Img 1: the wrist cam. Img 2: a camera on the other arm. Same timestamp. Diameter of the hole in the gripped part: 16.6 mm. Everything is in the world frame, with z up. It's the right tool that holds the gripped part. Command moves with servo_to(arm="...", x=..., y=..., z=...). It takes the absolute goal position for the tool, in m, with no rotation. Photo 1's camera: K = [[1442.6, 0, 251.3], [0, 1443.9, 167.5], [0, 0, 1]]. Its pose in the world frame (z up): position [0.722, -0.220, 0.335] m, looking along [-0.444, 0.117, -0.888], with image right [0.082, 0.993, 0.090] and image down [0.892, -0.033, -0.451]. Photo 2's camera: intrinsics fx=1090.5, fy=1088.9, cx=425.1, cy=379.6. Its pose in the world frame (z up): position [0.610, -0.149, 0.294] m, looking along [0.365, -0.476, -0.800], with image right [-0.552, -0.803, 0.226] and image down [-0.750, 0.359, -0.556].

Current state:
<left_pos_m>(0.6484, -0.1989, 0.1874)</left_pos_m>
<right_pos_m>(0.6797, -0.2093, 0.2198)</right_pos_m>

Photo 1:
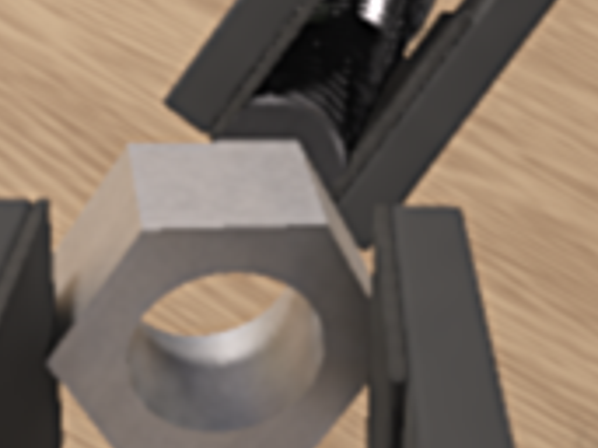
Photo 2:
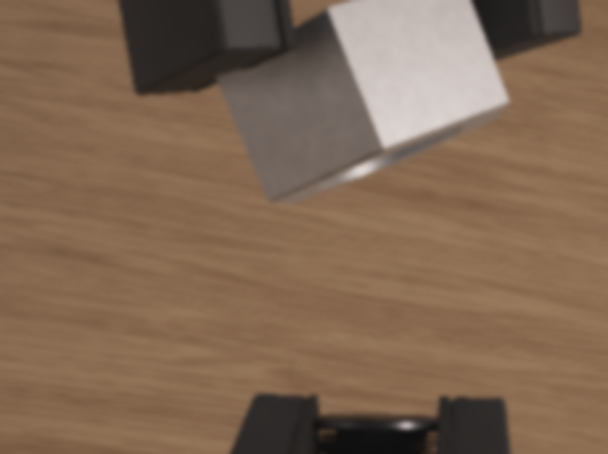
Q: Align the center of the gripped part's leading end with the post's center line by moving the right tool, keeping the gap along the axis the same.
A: servo_to(arm="right", x=0.6813, y=-0.2092, z=0.2178)
